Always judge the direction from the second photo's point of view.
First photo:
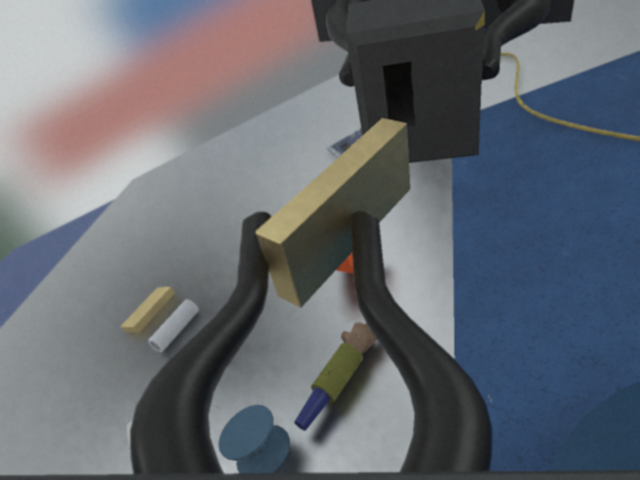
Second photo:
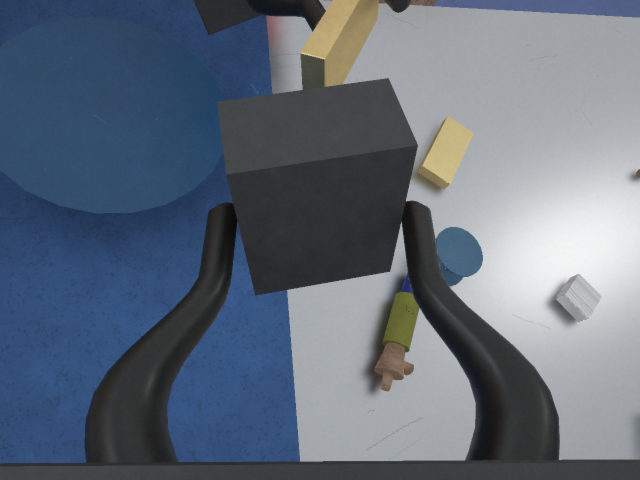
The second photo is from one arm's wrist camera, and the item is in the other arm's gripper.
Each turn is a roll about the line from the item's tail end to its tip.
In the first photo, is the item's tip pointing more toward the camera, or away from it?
away
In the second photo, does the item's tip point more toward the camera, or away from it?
toward
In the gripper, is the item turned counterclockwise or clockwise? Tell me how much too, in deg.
clockwise, 13°
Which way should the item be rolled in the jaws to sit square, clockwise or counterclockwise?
counterclockwise
